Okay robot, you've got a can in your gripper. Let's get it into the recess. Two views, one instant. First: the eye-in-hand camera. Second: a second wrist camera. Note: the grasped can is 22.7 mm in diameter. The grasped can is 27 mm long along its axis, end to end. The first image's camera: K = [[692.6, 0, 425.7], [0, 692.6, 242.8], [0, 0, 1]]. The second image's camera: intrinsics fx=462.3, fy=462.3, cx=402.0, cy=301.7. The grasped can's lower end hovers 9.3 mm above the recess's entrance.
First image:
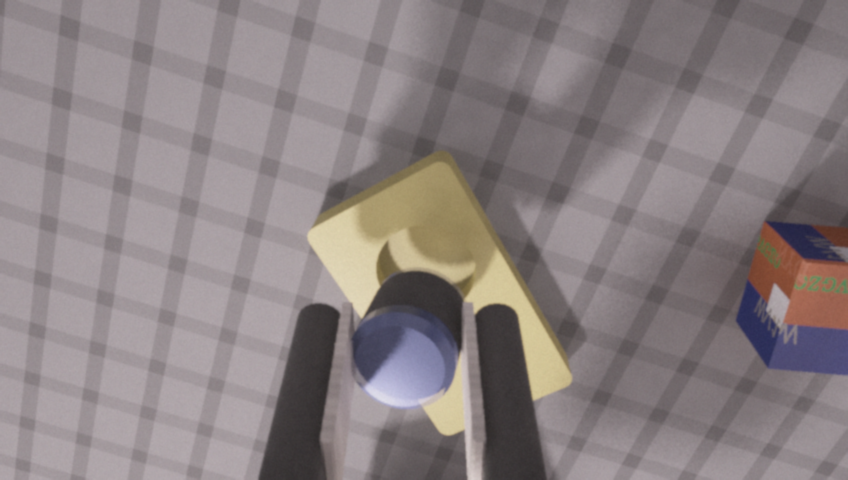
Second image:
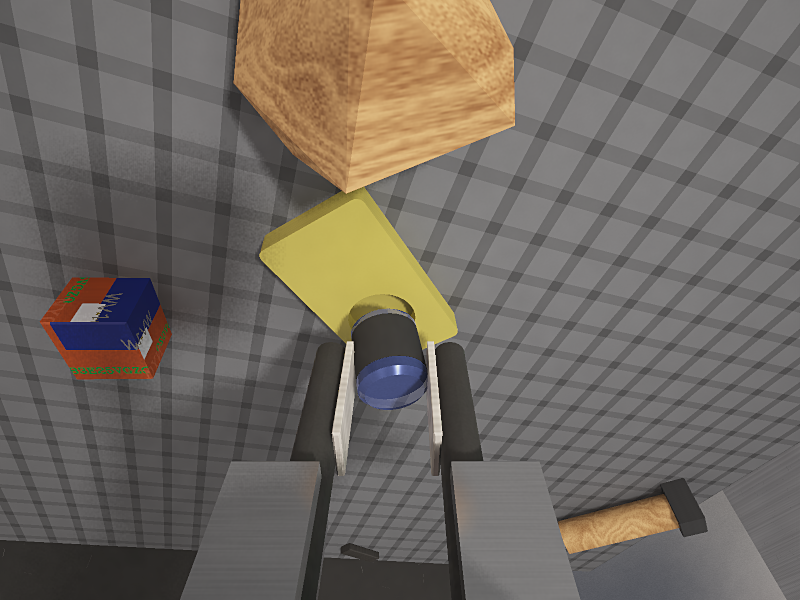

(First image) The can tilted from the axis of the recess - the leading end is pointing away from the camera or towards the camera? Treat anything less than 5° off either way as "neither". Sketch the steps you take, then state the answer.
Leading end at (422, 307)
20 mm back along its center line: (406, 349)
If it were straight, that would be at (415, 353)
The difference has a component of 2.9 px towards the camera
At about 3.99 px/mm, that's 2.9 / 3.99 = 0.7 mm
Its tail end leans asin(0.7 / 20) = 2° that way, so its leading end points away from the camera
Answer: neither
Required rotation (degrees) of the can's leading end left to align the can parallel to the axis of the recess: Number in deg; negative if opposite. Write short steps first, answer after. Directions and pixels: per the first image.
Leading end at (422, 307)
20 mm back along its center line: (406, 349)
If it were straight, that would be at (415, 353)
The difference has a component of 10.3 px left
At about 4.71 px/mm, that's 10.3 / 4.71 = 2.2 mm
Its tail end leans asin(2.2 / 20) = 6° that way, so its leading end points right
Answer: 6
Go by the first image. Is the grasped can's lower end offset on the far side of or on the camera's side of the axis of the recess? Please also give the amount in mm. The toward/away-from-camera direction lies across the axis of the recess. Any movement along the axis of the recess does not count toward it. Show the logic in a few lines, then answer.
The first image: leading end at (422, 307), recess at (425, 271)
The second image: leading end at (383, 327), recess at (381, 319)
Let g be the gap along the axis, d the offset away from the first image's camera, and s the offset to the right in the first image
s ≈ 0.3 mm
In the first image it looks 8.7 mm out along the axis: 0.45 g + 0.89 d = 8.7
In the second image it looks 2.9 mm out along the axis: 0.7 g - 0.71 d - 0.08 s = 2.9
Solving: g = 9.3 mm, d = 5.1 mm
Answer: far side, 5.1 mm
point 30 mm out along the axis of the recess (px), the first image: (416, 335)
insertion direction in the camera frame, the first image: [0.06, -0.41, 0.91]
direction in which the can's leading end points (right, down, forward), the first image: [0.16, -0.36, 0.92]
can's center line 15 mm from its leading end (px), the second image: (389, 361)
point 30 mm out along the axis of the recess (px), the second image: (384, 384)
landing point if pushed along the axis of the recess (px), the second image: (382, 309)
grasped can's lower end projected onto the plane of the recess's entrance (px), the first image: (424, 289)
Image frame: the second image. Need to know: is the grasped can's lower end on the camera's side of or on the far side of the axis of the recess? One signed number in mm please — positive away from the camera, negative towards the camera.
-5.1
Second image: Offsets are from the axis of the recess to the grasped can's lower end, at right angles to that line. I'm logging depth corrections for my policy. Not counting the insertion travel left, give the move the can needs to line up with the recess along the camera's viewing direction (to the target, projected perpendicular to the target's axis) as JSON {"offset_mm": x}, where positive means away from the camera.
{"offset_mm": 5.1}
